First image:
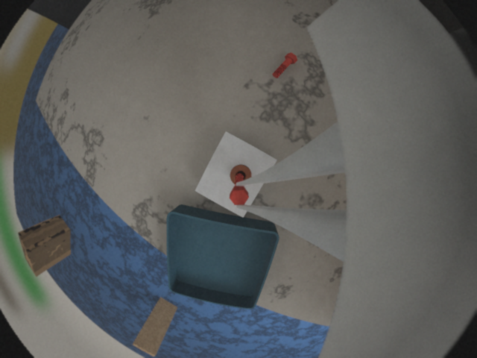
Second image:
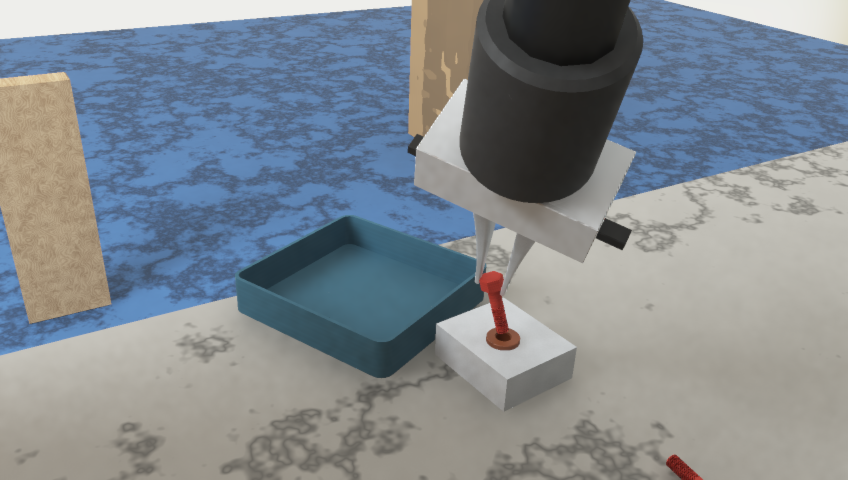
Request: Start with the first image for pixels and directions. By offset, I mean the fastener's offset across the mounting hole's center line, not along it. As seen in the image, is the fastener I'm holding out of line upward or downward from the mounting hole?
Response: downward
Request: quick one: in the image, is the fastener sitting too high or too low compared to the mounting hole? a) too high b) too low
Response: b
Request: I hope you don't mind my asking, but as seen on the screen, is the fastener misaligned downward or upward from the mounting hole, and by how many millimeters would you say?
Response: Downward, 1.1 mm
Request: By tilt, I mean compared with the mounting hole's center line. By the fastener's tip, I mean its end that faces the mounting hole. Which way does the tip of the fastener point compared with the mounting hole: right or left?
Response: Left
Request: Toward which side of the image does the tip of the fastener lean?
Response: Left
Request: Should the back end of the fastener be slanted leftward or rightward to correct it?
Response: It should be slanted leftward.
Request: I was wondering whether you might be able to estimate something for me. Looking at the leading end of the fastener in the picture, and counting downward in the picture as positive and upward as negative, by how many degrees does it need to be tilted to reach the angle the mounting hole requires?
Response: +15°
